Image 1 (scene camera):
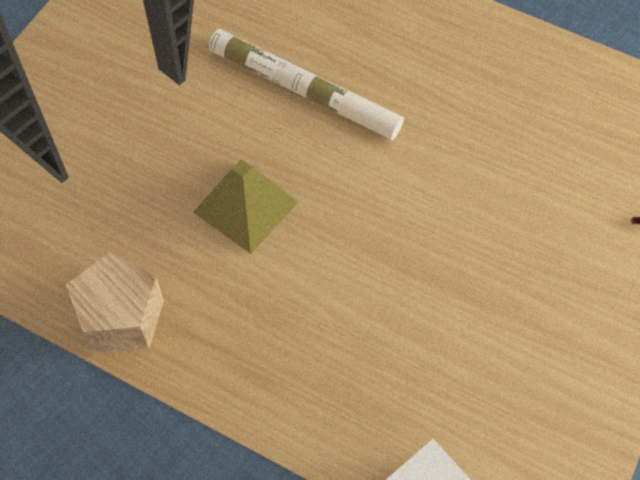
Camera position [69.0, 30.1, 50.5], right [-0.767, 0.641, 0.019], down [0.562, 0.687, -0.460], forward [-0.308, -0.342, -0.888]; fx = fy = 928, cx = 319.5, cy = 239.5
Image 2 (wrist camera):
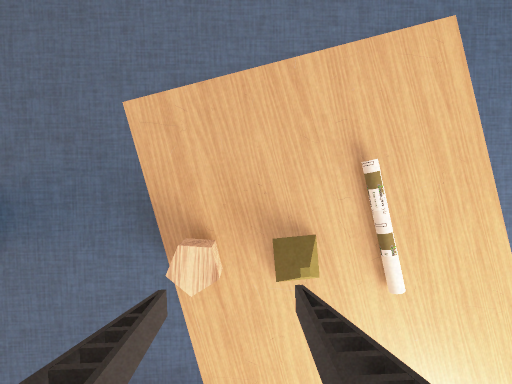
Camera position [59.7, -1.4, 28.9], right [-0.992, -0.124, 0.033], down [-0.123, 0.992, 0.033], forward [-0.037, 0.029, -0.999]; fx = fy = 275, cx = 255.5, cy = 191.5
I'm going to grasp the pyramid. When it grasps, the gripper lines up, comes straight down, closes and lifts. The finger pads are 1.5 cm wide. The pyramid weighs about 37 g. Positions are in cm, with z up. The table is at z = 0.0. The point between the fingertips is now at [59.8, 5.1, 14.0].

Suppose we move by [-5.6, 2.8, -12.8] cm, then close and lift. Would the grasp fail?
No.

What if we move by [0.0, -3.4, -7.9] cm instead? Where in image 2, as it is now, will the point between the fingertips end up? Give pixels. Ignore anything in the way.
[241, 219]

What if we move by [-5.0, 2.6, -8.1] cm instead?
[292, 295]

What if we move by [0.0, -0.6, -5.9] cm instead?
[236, 259]

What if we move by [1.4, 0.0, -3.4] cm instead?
[212, 276]
